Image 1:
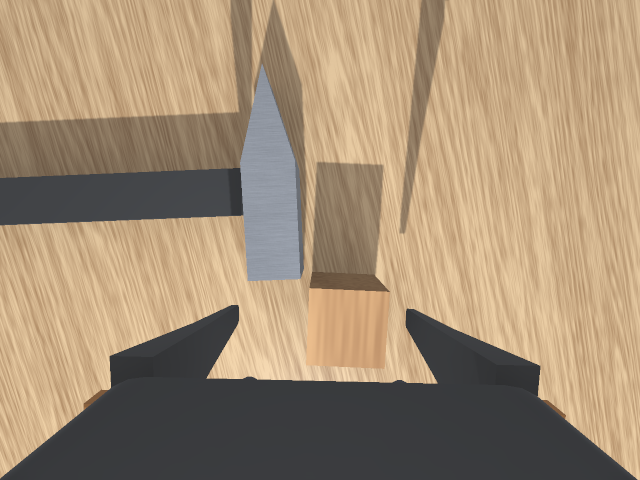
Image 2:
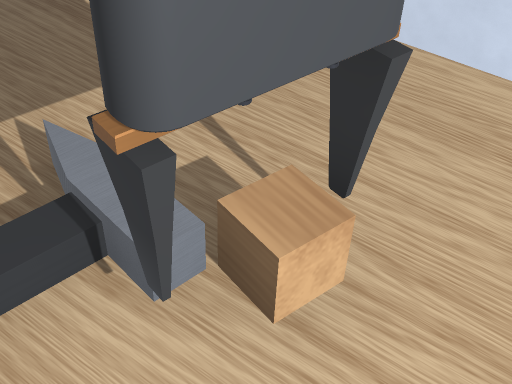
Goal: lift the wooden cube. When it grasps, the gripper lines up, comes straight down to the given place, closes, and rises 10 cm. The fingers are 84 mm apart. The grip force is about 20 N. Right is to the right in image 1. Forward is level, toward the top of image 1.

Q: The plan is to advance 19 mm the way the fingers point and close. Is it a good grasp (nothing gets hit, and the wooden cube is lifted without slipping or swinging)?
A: Yes
